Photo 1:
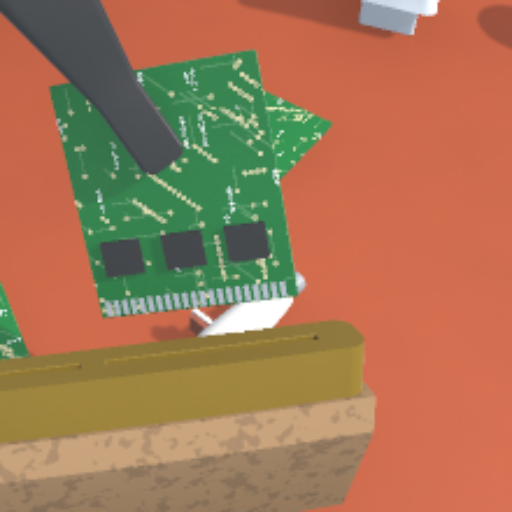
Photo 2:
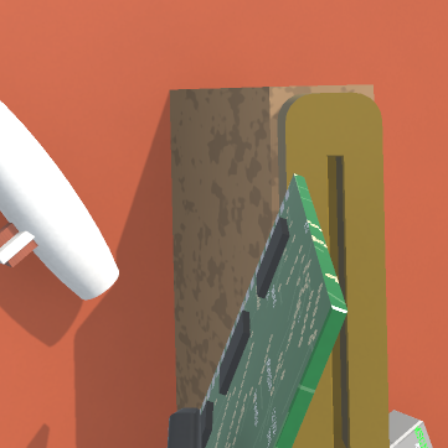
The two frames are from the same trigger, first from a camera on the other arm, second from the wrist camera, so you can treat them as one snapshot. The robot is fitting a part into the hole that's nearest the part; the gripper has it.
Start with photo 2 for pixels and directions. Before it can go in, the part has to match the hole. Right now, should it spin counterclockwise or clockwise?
counterclockwise

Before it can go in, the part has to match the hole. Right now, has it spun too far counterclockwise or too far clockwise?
clockwise

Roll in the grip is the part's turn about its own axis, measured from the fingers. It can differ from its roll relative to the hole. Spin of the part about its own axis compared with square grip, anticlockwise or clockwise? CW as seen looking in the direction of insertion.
clockwise

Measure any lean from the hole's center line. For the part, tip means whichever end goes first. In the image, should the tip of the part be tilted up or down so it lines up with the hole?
down

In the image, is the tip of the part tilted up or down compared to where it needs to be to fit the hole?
up

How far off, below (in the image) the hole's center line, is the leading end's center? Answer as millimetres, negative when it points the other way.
0.1

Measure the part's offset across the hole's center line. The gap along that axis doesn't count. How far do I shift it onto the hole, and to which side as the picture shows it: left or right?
14.7 mm to the right

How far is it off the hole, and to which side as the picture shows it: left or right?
14.7 mm to the left

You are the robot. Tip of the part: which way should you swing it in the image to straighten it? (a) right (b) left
b

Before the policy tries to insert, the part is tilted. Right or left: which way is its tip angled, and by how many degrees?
Right, 3.3 degrees
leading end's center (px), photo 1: (198, 306)
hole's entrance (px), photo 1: (213, 349)
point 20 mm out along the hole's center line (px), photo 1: (209, 259)
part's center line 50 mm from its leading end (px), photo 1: (153, 86)
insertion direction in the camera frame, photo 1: [0.07, 0.93, 0.37]
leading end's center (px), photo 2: (243, 313)
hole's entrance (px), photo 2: (338, 305)
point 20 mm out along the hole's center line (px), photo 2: (363, 339)
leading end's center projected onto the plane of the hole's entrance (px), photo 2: (242, 307)
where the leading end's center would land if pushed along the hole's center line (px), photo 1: (199, 323)
